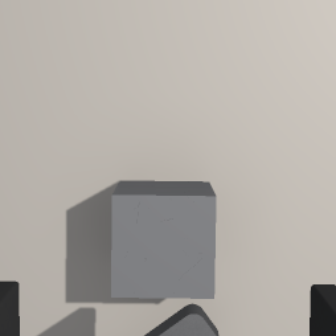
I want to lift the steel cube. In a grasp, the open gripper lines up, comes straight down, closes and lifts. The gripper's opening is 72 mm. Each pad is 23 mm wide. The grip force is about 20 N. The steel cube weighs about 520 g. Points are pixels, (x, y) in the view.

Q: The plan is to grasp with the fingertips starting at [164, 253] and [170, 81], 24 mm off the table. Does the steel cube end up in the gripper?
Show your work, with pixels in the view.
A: Way in: a finger hits the steel cube at [132, 266].
Answer: No
